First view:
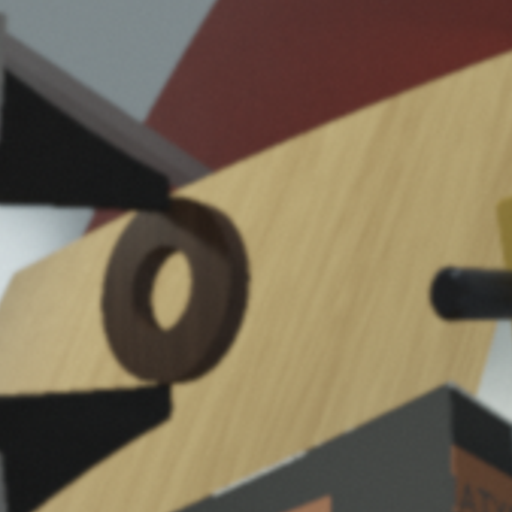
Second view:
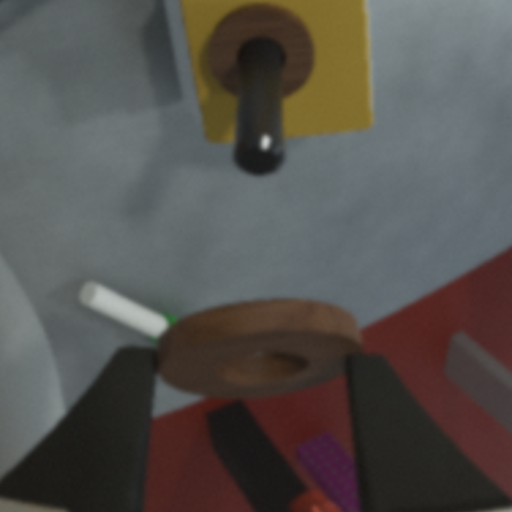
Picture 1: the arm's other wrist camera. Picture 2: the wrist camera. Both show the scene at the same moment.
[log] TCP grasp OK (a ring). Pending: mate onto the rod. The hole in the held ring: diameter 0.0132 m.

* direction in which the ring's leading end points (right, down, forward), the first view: [0.53, 0.10, 0.84]
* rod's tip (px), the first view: (444, 293)
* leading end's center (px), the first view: (181, 292)

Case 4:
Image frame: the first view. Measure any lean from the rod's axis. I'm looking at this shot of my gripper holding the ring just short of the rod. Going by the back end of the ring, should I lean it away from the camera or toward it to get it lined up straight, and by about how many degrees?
Away from the camera, 15°

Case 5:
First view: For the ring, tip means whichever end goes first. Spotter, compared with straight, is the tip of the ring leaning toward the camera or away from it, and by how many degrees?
Away from the camera, 15°
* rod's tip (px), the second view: (258, 161)

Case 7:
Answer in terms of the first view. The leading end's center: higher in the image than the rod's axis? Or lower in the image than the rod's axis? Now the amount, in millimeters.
lower, 0.1 mm

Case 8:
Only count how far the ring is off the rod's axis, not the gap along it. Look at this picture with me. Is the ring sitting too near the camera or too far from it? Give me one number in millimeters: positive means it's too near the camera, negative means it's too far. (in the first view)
-7.4 mm

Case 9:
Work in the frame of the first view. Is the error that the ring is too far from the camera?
Yes

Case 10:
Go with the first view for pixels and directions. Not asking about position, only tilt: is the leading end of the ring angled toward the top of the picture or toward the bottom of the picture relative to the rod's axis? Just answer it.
down

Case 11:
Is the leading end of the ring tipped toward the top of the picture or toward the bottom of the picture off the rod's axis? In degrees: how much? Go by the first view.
down, 8°
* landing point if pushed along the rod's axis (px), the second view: (260, 133)
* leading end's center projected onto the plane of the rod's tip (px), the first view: (416, 294)
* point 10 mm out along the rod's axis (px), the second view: (258, 191)
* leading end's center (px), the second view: (257, 339)
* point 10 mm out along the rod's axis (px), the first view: (408, 293)

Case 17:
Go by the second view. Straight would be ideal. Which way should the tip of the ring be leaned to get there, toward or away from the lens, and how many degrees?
Away from the lens, 15°

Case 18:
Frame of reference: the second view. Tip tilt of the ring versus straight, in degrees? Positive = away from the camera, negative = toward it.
-15°
